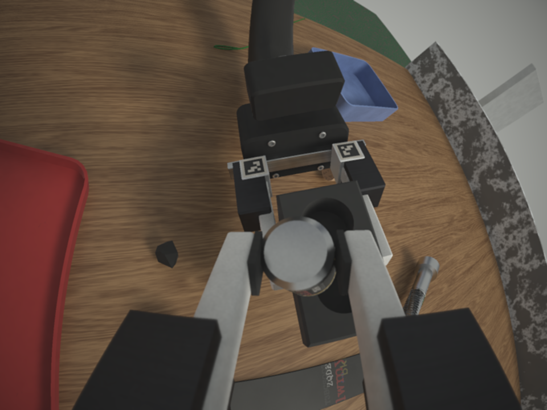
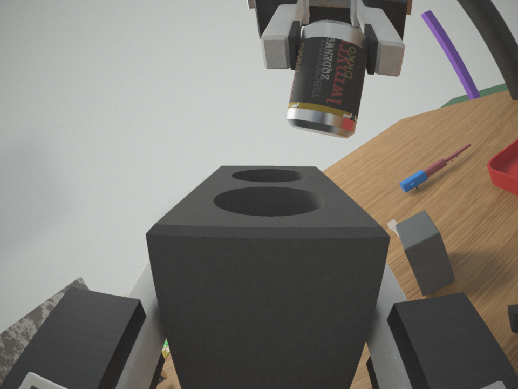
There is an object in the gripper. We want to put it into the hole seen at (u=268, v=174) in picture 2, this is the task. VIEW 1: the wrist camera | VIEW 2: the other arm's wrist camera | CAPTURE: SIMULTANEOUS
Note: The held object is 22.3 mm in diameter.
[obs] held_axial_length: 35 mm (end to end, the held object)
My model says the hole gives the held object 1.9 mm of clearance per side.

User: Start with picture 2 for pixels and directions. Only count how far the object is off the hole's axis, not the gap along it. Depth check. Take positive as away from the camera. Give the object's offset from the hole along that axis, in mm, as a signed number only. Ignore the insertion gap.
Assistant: -6.2
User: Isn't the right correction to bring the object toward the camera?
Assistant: No
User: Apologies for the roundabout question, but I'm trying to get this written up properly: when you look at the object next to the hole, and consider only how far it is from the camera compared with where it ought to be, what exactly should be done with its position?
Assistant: Move it farther from the camera
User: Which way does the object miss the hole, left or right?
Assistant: right
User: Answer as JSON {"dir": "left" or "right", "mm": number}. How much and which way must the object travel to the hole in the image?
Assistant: {"dir": "left", "mm": 16.6}
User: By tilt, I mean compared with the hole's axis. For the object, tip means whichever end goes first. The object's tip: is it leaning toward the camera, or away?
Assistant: toward
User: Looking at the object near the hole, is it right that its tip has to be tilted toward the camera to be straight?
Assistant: No
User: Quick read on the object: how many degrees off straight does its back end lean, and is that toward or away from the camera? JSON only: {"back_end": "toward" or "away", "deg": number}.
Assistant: {"back_end": "away", "deg": 3}
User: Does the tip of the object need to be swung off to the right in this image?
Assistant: Yes.
